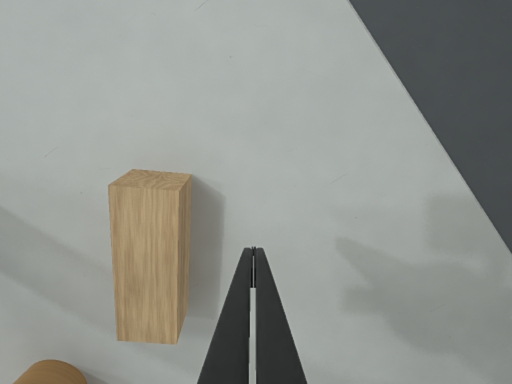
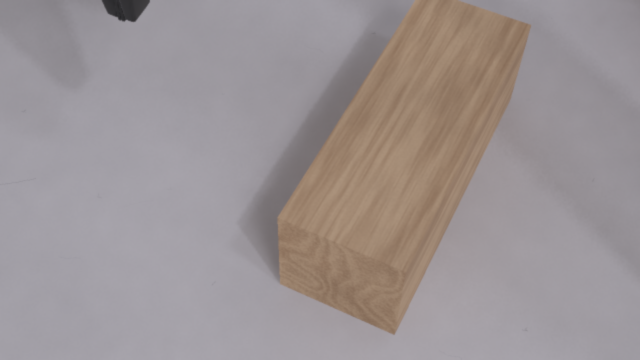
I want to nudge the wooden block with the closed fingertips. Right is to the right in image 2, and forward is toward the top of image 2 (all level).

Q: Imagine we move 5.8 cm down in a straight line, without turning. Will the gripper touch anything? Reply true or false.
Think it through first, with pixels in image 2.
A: Path of the gripper's tip: (129, 10) to (156, 138)
Height above the table: 10.9 cm to 5.1 cm
Nothing is in the way.
Answer: false
